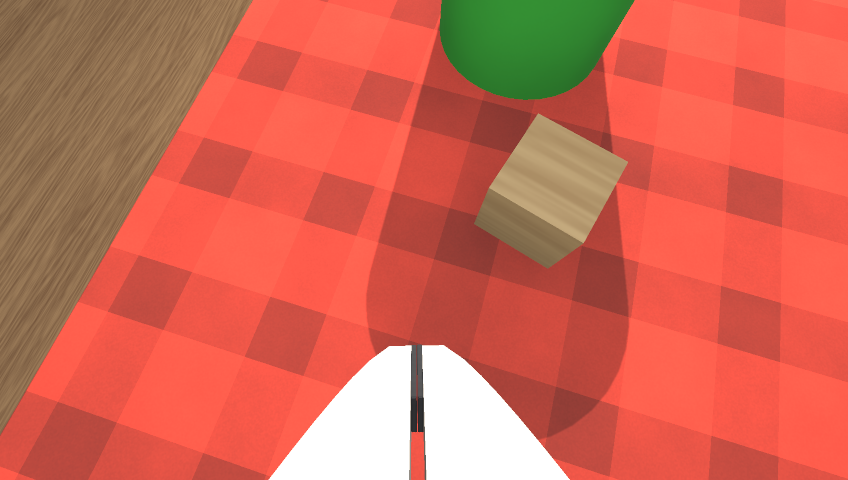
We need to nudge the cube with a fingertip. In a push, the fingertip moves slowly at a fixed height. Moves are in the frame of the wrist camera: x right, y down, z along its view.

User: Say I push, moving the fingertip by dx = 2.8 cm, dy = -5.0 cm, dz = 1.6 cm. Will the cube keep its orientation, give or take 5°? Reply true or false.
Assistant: false

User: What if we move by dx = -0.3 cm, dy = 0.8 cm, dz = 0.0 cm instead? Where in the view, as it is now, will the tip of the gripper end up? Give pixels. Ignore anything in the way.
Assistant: (406, 389)

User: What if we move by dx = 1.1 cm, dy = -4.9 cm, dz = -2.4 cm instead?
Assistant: (462, 170)
